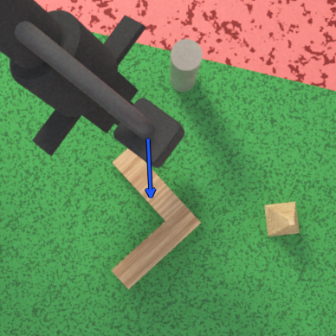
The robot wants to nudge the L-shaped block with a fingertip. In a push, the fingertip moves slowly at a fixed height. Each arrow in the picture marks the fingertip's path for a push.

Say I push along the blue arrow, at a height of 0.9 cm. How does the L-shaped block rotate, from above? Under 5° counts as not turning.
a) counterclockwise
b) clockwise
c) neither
a
